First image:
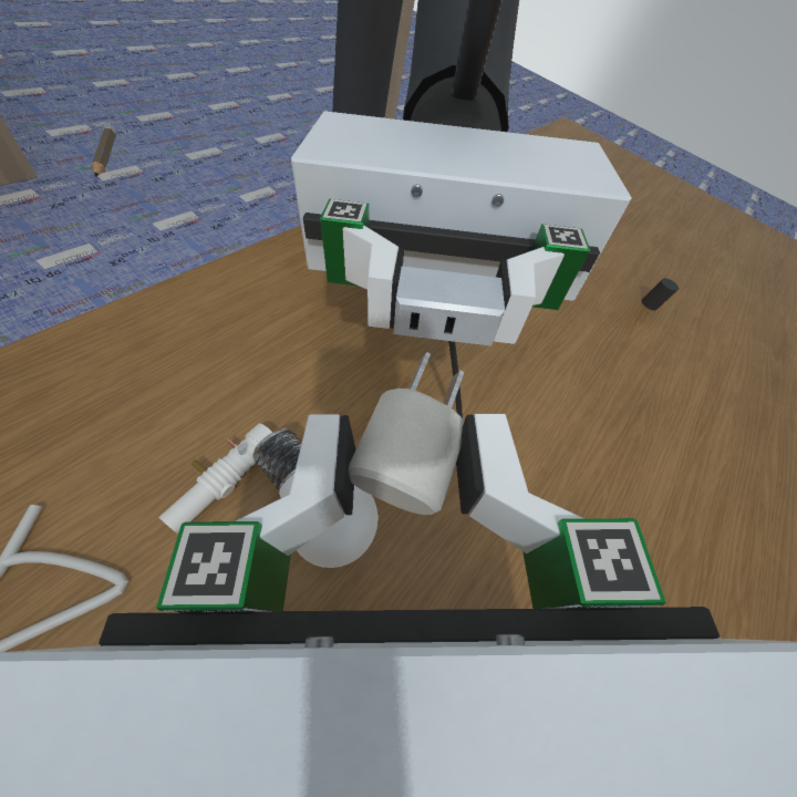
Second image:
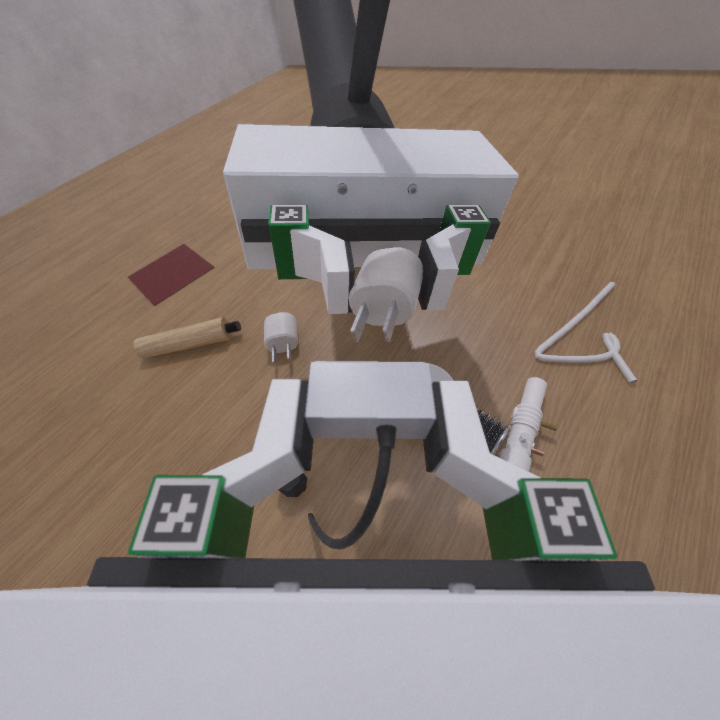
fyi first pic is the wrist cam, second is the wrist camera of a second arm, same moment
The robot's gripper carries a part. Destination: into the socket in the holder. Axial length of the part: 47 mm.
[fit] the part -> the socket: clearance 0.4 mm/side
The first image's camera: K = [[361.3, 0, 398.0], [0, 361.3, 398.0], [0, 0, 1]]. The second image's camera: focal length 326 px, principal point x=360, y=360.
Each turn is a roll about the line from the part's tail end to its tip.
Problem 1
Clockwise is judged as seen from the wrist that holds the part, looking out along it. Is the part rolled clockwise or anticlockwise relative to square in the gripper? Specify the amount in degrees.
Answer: 18.5° clockwise
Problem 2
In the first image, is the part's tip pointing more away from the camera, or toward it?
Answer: away
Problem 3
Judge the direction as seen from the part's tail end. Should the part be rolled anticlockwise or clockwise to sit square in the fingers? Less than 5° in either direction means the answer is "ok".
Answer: anticlockwise
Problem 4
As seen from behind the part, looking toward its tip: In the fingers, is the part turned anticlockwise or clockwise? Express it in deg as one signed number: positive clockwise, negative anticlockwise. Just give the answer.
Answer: 18.5
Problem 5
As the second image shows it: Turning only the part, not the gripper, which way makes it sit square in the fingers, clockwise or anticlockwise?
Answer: clockwise
